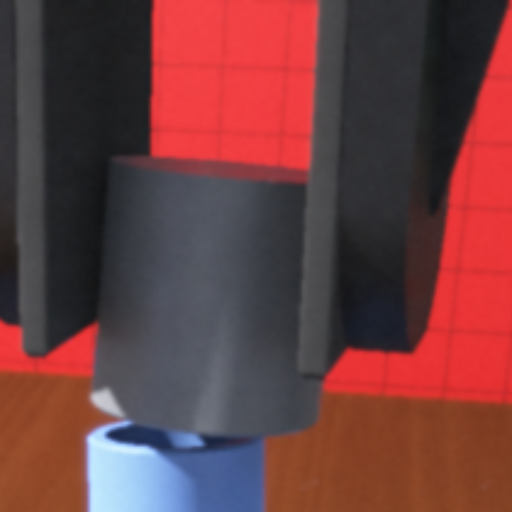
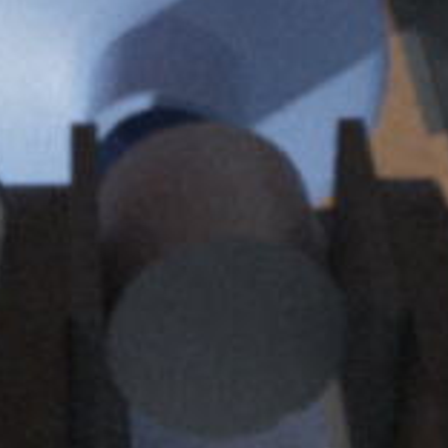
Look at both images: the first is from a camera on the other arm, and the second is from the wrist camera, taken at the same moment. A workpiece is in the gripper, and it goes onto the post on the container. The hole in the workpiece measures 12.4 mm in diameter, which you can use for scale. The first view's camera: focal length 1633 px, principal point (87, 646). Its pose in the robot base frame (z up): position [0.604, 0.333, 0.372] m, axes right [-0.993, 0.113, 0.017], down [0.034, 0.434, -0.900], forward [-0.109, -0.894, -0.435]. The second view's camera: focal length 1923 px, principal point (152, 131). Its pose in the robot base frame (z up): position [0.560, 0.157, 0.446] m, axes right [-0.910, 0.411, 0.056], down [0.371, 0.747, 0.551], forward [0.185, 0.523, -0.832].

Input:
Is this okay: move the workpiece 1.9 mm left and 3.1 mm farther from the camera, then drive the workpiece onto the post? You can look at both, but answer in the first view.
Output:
Not yet. Swing the workpiece's back end 6° left and 2° farther from the camera, pivoting on its leading end. Then make that move, and push it straight on.

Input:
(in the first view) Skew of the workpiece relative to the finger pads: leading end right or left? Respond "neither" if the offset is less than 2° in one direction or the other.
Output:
left
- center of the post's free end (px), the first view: (176, 433)
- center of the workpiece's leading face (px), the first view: (204, 410)
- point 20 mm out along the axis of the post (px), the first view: (172, 124)
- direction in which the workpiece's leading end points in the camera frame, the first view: [-0.08, 0.93, 0.35]
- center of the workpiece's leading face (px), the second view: (201, 216)
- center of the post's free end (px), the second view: (164, 169)
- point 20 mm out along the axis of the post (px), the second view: (156, 326)
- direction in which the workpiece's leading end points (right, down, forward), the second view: [-0.09, -0.46, 0.88]
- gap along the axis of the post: 2.0 mm
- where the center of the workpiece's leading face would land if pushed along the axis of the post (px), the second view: (201, 201)
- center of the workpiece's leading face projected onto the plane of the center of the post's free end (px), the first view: (204, 441)
